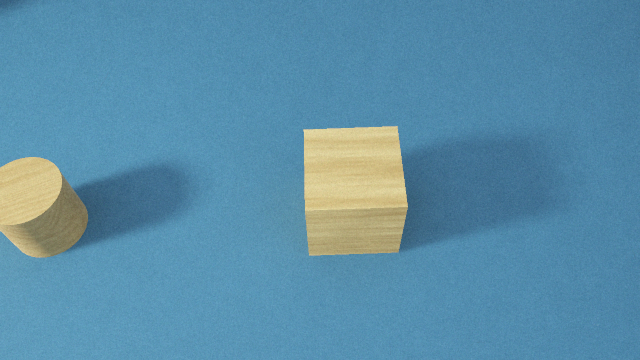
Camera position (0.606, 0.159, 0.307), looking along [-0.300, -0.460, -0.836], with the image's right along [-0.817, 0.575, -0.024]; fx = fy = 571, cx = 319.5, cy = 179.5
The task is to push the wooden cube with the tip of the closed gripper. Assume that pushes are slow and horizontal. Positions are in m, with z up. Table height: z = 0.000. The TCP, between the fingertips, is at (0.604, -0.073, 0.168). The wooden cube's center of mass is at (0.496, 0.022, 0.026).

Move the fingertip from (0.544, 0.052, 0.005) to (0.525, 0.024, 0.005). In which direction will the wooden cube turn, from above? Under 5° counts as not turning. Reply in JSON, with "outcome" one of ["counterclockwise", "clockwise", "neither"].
{"outcome": "clockwise"}
